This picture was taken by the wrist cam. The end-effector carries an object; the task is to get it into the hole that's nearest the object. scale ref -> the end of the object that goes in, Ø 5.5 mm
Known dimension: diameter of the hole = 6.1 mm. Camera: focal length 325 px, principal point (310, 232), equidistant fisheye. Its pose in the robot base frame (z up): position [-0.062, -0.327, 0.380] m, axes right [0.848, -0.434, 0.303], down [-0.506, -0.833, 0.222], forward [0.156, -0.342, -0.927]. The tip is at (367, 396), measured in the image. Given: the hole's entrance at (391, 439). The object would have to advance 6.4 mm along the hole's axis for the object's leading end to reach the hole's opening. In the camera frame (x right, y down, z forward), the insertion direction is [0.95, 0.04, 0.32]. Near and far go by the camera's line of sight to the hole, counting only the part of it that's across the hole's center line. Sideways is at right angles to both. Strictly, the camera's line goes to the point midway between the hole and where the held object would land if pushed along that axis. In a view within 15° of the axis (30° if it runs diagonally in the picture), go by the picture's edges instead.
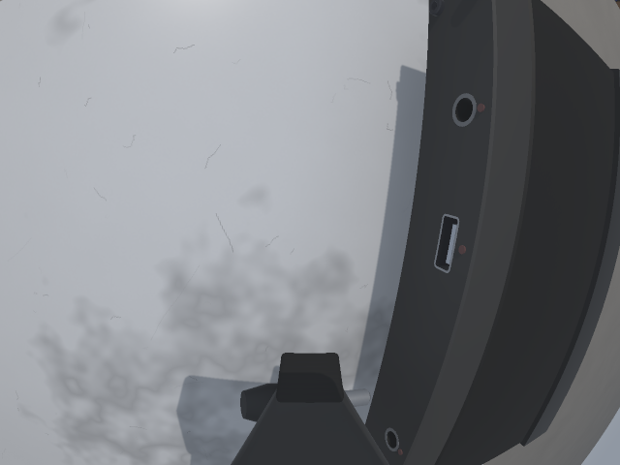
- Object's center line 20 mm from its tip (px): (308, 402)
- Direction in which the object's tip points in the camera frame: [0.92, 0.14, 0.38]
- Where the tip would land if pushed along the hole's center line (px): (384, 393)
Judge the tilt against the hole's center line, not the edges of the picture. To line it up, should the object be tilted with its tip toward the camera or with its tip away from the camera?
Tilt it 6° with its tip toward the camera.
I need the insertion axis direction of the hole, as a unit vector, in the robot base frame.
[0.83, -0.55, 0.00]
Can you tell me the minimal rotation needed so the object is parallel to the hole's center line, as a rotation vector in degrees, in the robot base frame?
[-1, -2, 6]
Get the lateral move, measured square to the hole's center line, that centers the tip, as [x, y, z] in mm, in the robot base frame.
[-6.6, -10.0, 10.7]
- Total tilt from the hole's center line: 7°
